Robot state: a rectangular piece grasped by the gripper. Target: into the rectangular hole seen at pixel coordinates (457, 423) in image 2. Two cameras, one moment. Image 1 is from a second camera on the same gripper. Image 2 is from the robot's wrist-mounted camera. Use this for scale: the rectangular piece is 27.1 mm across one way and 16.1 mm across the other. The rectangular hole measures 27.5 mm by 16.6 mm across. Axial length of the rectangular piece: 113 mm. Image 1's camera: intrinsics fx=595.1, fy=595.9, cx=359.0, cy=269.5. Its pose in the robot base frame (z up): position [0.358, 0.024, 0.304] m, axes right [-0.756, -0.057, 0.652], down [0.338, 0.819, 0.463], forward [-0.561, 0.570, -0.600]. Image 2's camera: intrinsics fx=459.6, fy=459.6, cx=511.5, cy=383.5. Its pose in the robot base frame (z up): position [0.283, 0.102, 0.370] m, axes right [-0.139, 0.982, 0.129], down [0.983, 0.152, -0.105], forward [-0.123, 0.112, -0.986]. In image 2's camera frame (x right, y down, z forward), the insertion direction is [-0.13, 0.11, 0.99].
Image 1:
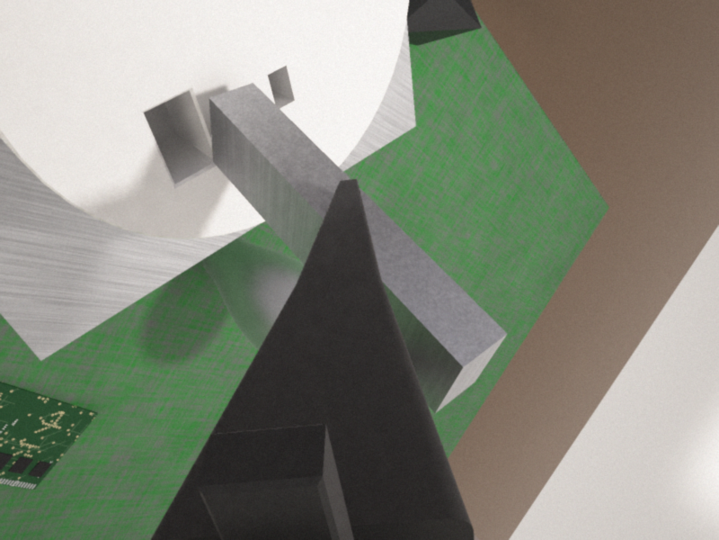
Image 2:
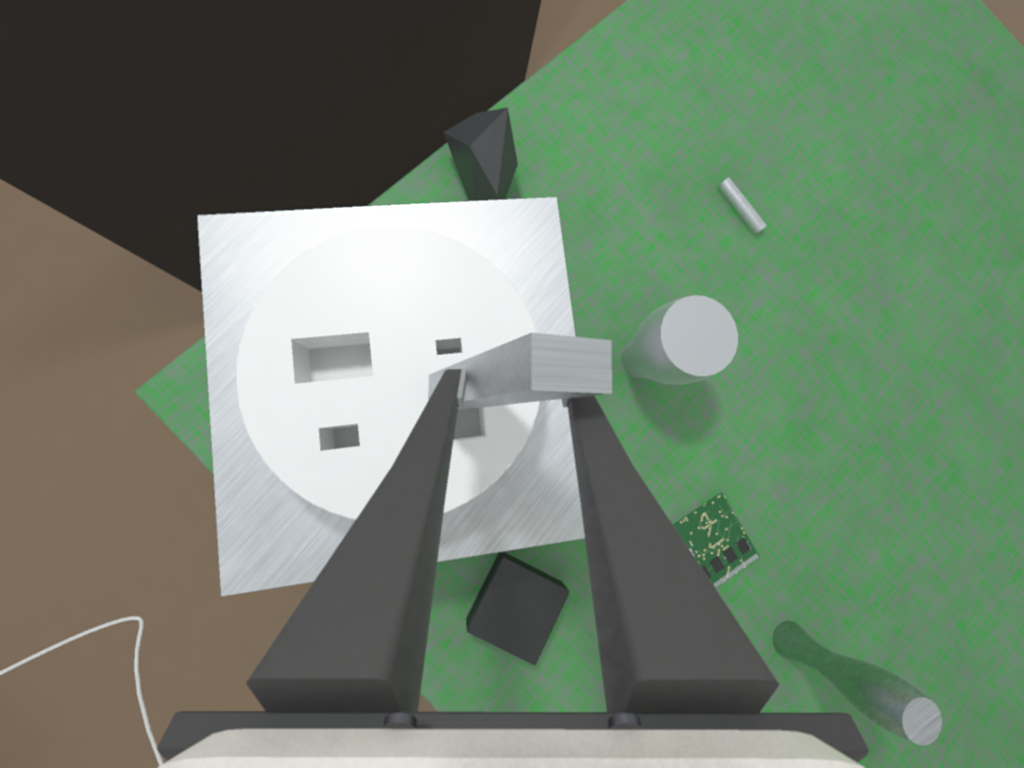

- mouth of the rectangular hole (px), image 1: (183, 139)
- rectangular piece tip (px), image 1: (232, 123)
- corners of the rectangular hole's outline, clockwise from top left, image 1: (144, 113), (190, 90), (217, 162), (176, 185)
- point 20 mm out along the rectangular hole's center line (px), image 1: (213, 161)
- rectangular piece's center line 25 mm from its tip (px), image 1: (275, 169)
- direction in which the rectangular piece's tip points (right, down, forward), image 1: [-0.63, -0.67, 0.39]
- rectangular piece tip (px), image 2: (454, 391)
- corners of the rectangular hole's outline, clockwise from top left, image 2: (429, 410), (481, 404), (485, 435), (432, 442)
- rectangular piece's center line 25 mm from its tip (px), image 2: (470, 387)
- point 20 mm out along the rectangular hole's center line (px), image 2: (457, 422)
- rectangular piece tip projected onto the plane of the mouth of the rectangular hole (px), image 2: (454, 392)
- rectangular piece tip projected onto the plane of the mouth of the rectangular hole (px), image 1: (224, 118)
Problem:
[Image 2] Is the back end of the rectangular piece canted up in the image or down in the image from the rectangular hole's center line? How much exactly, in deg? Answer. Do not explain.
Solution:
1° down
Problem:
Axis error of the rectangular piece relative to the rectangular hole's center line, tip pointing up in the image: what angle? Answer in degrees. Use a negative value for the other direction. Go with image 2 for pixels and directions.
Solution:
1
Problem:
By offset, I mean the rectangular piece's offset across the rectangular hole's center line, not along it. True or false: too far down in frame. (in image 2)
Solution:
False
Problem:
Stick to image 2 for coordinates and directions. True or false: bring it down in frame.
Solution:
True
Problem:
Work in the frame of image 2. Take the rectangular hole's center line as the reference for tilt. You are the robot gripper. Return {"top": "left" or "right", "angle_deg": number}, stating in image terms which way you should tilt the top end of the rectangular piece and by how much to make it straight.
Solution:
{"top": "left", "angle_deg": 17}
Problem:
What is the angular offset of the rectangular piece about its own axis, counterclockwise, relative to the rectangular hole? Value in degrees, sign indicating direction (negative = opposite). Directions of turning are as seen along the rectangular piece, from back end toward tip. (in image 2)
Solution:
-7
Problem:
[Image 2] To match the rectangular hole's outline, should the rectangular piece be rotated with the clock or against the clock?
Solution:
against
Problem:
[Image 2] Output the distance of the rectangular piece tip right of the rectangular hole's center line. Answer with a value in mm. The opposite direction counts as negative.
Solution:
-1.8
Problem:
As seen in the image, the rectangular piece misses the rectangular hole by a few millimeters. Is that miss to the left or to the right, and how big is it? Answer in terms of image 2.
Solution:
To the left, 1.8 mm
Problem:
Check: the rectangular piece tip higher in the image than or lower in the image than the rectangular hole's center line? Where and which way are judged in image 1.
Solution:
higher
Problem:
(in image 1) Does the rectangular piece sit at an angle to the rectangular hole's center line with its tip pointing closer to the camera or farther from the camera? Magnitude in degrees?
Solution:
13° closer
